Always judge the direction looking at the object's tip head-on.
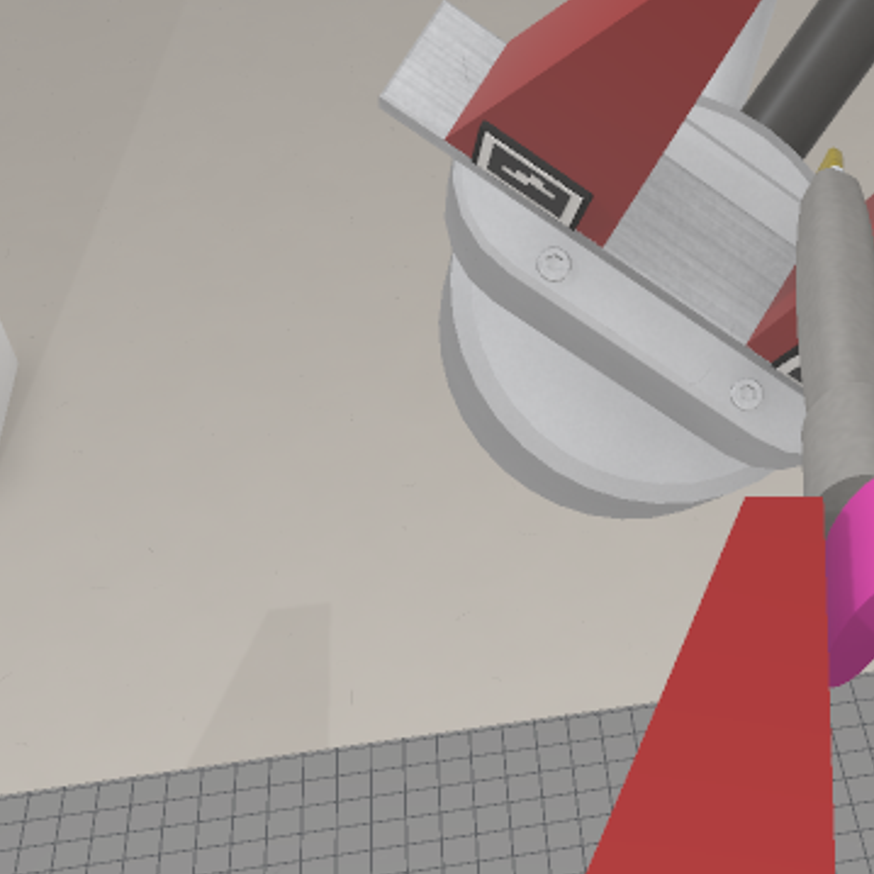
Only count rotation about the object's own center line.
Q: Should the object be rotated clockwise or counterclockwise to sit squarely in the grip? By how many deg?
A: clockwise, 27°
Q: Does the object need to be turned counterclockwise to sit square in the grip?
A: no
